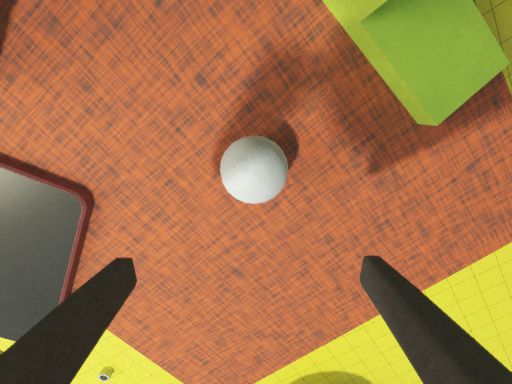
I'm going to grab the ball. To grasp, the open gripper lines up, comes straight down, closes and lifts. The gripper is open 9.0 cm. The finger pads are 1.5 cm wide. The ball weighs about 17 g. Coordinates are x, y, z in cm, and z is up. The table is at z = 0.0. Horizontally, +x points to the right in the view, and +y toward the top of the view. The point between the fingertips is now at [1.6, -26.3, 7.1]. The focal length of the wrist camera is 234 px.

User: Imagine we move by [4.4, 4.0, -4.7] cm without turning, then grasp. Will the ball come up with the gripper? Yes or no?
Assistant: No

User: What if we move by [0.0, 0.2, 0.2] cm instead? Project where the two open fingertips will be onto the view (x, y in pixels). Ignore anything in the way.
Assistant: [131, 269] and [364, 267]
